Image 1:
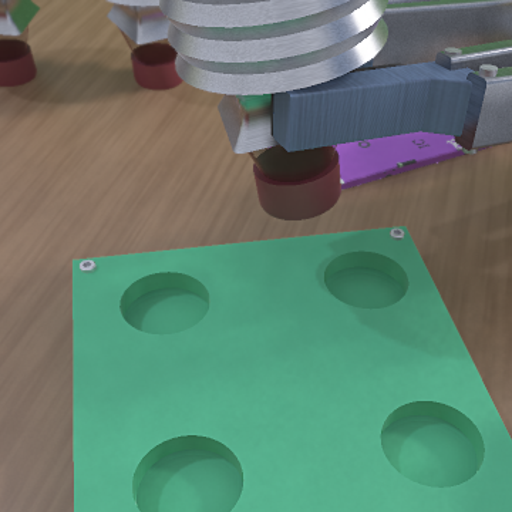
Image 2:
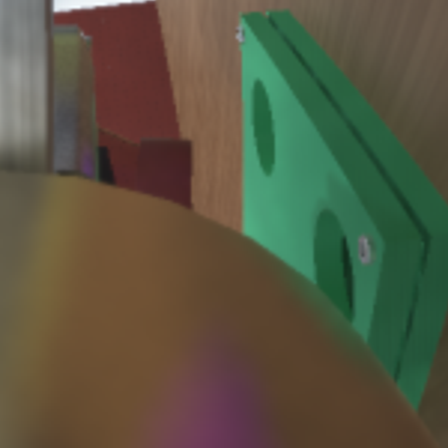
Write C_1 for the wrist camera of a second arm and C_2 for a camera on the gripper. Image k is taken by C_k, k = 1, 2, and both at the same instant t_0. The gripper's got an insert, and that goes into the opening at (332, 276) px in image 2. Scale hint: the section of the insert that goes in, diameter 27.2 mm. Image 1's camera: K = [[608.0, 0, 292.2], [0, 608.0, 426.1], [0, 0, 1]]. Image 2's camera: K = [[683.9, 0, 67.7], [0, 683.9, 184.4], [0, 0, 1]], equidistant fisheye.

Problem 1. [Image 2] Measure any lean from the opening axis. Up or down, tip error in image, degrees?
Down 9.2°
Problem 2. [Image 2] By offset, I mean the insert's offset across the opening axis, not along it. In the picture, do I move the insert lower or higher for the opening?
Move it lower in the picture.
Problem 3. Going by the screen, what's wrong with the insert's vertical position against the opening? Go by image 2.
It's high
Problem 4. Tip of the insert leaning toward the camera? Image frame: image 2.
Yes
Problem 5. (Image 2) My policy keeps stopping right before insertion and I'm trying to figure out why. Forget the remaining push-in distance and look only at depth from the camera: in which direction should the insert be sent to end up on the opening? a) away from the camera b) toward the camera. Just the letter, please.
b
